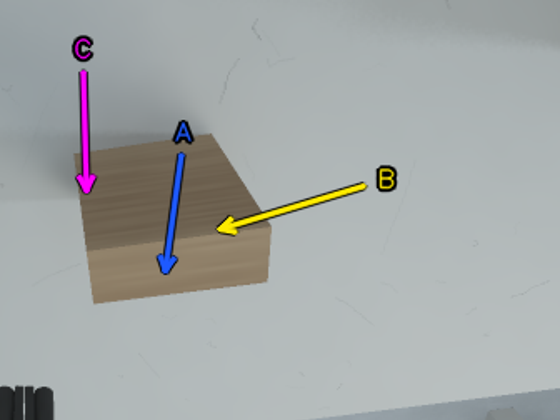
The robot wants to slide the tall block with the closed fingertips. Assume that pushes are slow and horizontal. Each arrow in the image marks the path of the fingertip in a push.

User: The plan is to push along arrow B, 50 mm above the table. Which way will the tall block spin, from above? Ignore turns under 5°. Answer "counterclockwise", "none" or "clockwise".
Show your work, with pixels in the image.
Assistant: The push goes from (363, 186) to (220, 229).
In the image, it goes mostly left.
The center of mass is at (158, 210). Projected to the push's height, it's at (163, 223).
The push's line passes below the center of mass.
Pushing left, below the center of mass, turns it clockwise.
Answer: clockwise
